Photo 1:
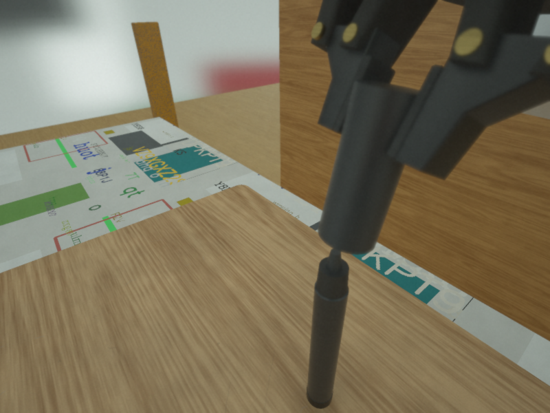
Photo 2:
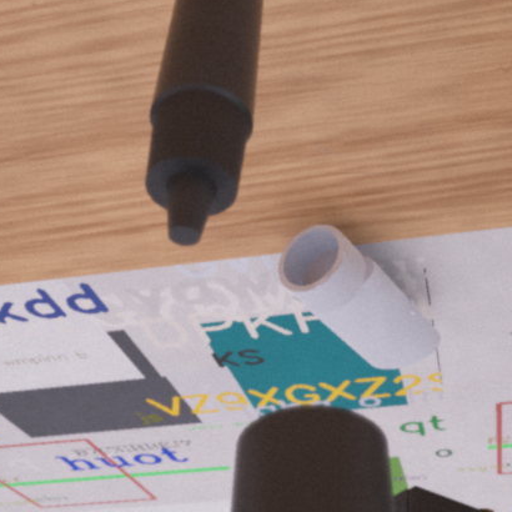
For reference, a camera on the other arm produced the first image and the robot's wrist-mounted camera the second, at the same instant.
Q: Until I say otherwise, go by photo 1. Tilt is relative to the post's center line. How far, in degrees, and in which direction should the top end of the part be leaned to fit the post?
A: 8° to the left

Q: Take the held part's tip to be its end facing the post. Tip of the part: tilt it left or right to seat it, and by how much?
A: Right by 8°

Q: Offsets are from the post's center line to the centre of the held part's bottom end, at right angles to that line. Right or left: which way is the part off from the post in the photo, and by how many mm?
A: Right, 2.9 mm

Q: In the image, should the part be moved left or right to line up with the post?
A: Left

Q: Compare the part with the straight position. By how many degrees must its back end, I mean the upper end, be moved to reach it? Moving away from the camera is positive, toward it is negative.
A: -7°

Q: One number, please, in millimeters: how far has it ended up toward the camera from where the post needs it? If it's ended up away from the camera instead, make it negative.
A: +19.3 mm

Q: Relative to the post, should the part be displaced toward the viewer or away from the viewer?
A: Away from the viewer
